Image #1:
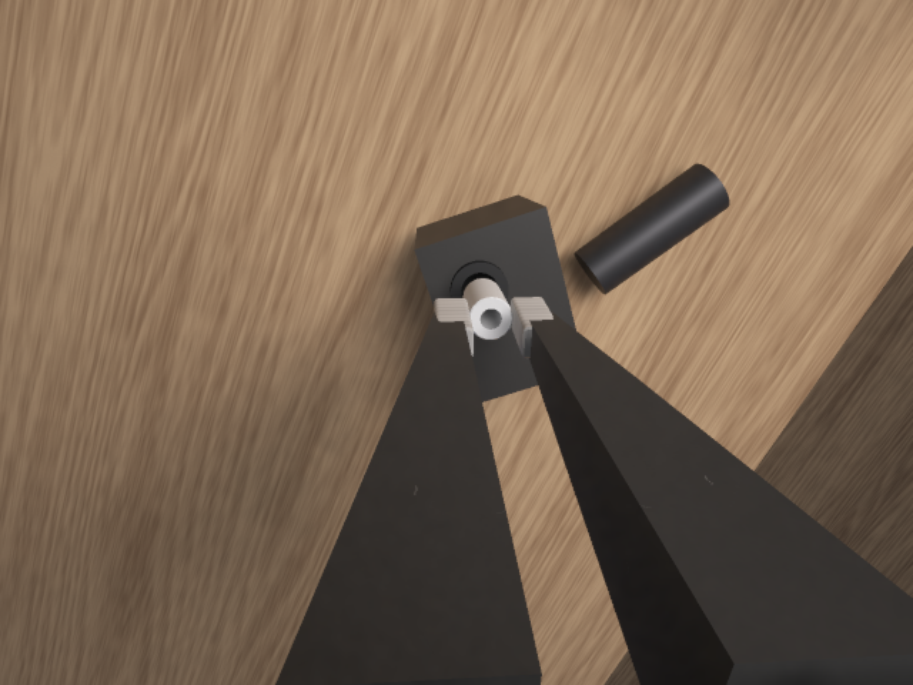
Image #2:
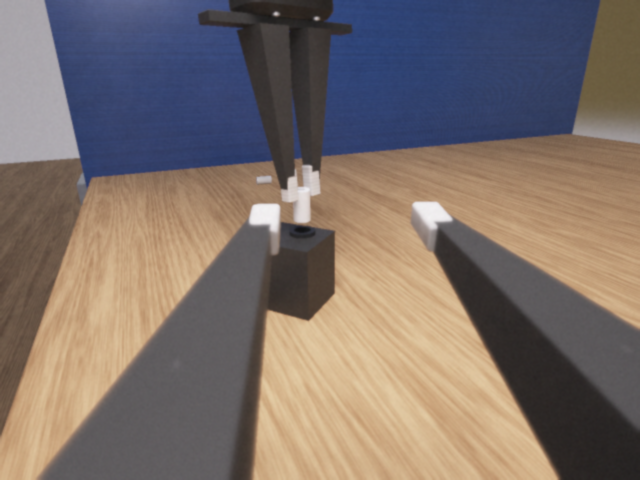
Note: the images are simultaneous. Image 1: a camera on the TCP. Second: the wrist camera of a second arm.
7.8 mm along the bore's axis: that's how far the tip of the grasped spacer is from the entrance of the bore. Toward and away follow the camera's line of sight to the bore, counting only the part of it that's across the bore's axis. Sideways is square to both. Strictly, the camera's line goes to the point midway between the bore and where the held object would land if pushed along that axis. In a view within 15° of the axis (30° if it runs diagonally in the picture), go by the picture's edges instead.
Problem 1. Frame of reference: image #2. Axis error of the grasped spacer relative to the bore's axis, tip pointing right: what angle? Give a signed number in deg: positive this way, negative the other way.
0
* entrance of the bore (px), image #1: (479, 291)
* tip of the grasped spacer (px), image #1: (482, 297)
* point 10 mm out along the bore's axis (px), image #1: (483, 299)
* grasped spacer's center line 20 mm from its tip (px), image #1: (489, 315)
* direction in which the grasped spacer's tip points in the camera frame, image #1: [-0.06, -0.34, 0.94]
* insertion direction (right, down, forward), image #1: [-0.06, -0.34, 0.94]
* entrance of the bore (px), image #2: (302, 229)
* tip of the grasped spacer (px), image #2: (302, 219)
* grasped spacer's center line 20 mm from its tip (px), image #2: (301, 193)
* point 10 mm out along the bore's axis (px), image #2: (302, 217)
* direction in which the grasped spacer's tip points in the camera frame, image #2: [0.01, 0.93, 0.37]
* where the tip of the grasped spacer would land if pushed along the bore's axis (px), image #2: (302, 229)
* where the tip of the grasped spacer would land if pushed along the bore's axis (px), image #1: (479, 291)
